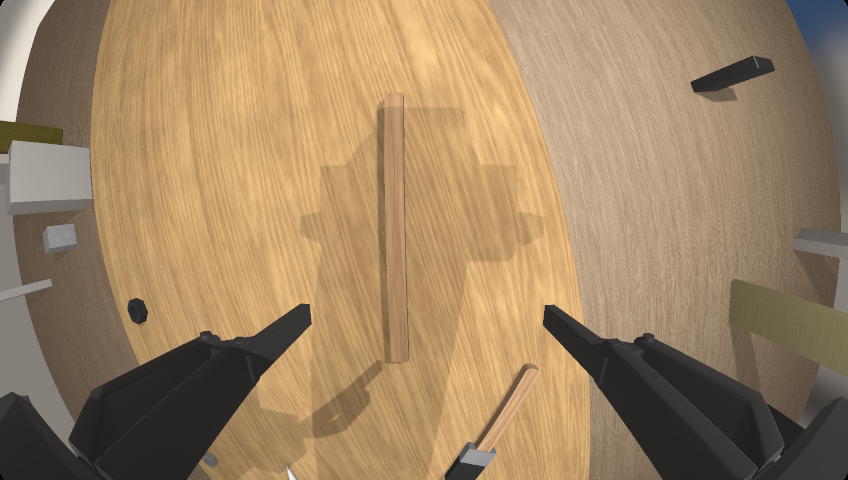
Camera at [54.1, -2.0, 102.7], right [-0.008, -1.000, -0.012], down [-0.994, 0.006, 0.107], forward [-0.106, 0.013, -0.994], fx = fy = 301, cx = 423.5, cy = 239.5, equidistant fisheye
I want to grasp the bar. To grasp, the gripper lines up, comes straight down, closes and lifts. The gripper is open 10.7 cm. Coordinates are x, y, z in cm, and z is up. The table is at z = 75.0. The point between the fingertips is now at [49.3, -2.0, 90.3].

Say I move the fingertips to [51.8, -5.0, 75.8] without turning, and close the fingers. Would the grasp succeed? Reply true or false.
false

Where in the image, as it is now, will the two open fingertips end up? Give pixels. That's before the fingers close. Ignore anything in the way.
[401, 232] and [517, 233]
